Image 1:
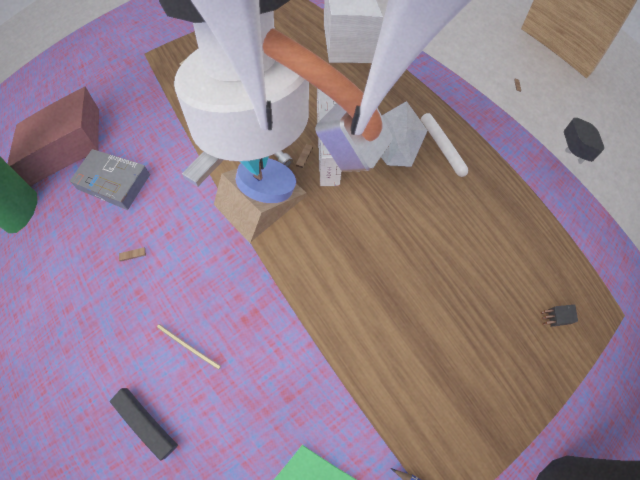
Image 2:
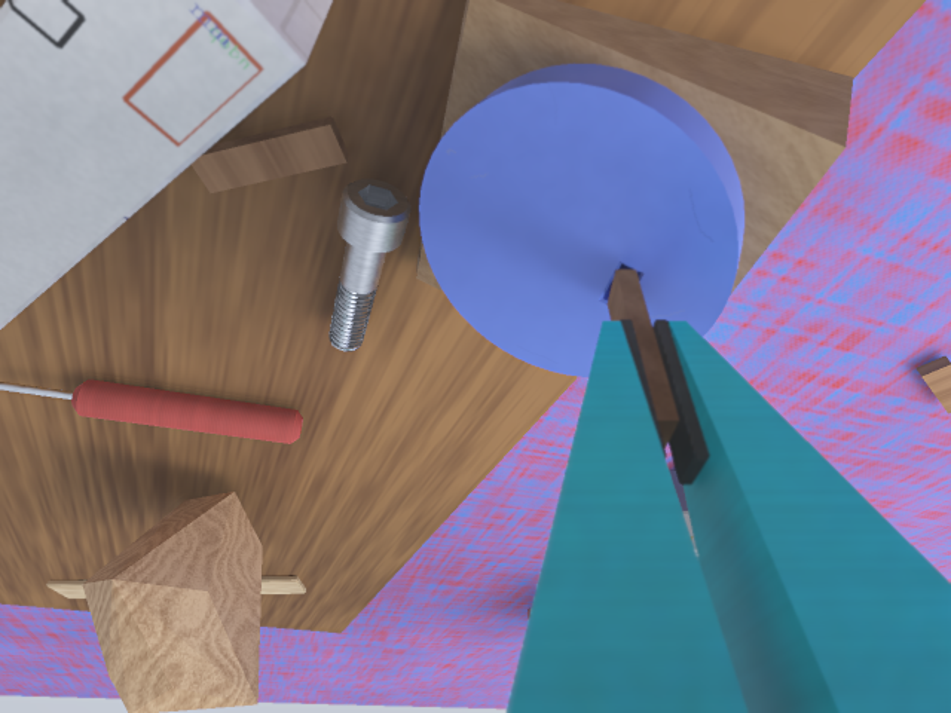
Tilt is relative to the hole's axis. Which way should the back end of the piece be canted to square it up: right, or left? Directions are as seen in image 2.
It should be canted left.
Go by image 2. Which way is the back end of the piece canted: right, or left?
It's canted right.
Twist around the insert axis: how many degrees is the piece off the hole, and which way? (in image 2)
13°, counterclockwise
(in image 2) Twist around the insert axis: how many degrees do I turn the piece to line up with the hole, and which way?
13°, clockwise
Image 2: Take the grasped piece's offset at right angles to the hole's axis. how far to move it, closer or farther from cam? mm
farther, 0.8 mm
